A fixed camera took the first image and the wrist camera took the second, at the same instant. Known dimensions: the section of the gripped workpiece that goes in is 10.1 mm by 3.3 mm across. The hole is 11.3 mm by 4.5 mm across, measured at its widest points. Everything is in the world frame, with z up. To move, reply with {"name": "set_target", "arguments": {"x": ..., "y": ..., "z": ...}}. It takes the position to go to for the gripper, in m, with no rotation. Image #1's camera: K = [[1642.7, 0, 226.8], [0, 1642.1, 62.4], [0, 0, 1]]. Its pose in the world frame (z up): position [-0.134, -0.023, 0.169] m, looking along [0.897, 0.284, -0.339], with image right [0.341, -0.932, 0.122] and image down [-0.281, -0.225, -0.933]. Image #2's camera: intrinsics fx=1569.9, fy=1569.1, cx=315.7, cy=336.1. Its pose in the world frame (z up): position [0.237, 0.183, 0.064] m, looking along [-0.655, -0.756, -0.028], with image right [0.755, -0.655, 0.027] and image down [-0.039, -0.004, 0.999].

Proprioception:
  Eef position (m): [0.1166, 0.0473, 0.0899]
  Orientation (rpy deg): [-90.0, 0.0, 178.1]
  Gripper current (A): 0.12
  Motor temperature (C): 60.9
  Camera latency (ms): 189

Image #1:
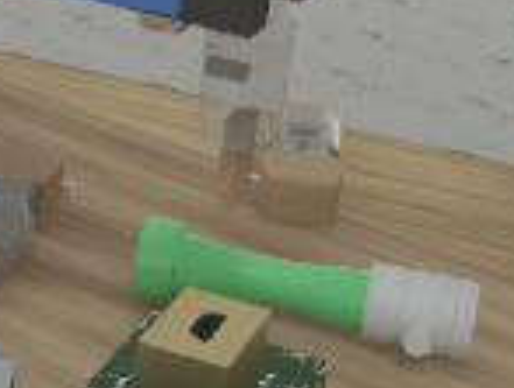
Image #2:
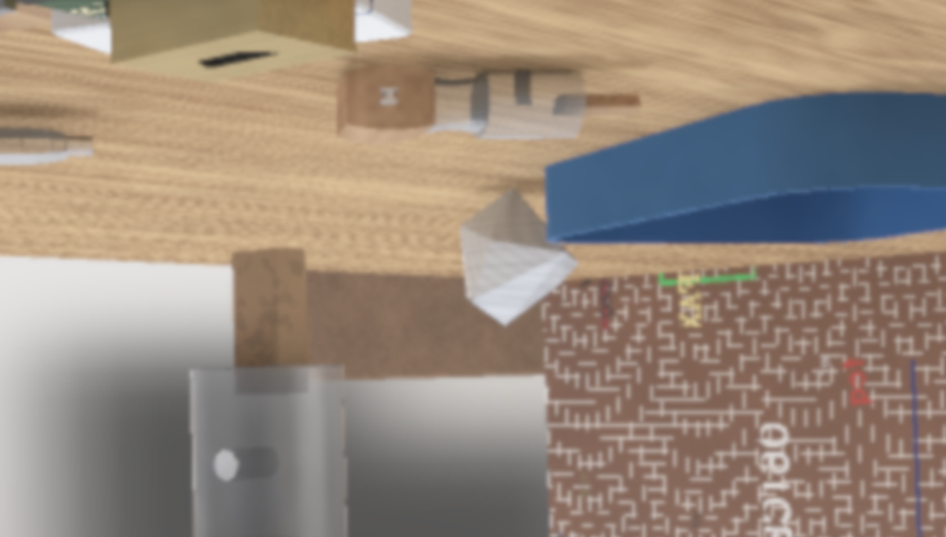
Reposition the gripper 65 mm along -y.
{"name": "set_target", "arguments": {"x": 0.1166, "y": -0.0177, "z": 0.0899}}
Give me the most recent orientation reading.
[-90.0, 0.0, 178.1]
